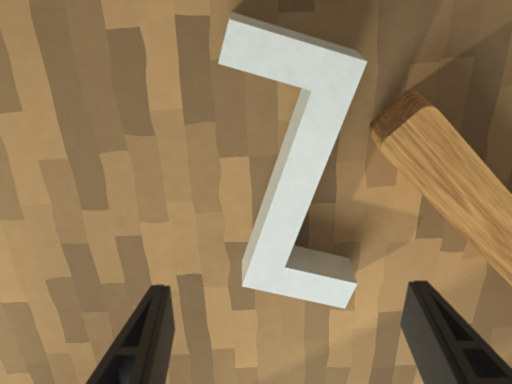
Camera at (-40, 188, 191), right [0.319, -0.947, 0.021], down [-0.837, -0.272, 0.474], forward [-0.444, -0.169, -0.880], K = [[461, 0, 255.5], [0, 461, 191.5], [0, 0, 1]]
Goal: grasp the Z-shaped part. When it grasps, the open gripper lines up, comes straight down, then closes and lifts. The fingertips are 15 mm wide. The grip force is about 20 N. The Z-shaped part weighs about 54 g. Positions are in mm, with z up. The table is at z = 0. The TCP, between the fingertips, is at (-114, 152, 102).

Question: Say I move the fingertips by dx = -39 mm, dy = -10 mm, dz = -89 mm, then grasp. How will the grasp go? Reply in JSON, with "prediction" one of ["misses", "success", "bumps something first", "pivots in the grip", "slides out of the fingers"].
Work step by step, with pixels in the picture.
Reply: Open fingertips: (199, 240) and (326, 238)
Their height above the table: 12 mm
Way in: clear.
The fingers overlap it by 8 mm from their tips.
Width at the pads: 21 mm
Once gripped, the pads press on it head-on.
Weight: about 54 g
Center of mass: (294, 177), 32 mm horizontally from the middle of where it's gripped
The pads can hold that.
Answer: {"prediction": "success"}

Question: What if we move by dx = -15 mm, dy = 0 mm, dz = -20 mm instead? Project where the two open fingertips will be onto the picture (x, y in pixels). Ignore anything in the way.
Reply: (170, 298) and (361, 295)

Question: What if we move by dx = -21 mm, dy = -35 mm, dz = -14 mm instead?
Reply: (273, 350) and (459, 346)
